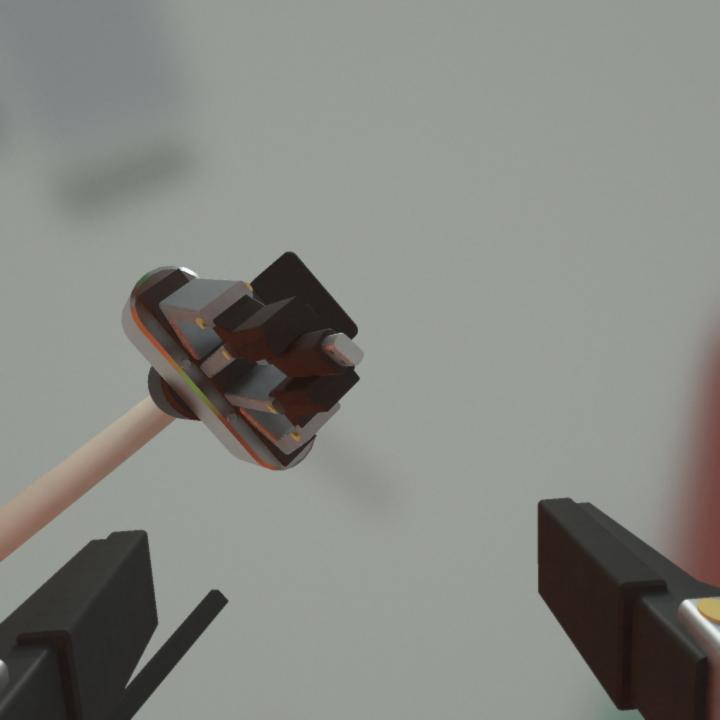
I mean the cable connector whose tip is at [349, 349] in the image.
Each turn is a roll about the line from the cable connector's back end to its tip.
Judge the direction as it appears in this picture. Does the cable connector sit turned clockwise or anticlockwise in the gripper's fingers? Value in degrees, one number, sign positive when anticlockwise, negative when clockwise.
12.7

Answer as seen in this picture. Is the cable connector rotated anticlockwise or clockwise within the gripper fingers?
Anticlockwise

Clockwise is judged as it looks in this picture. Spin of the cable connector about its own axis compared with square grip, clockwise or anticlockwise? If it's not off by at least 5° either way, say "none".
Anticlockwise
